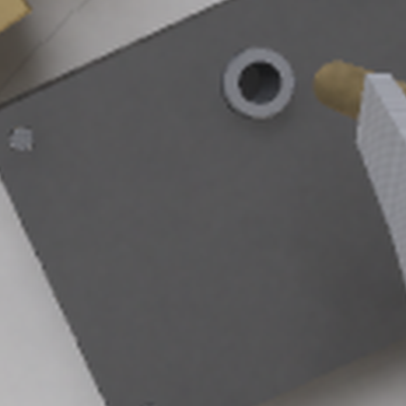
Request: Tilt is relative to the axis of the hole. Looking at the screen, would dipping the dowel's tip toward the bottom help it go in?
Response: Yes
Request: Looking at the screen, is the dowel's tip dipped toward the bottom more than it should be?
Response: No
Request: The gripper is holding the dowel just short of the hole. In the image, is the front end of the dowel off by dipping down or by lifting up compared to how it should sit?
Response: up
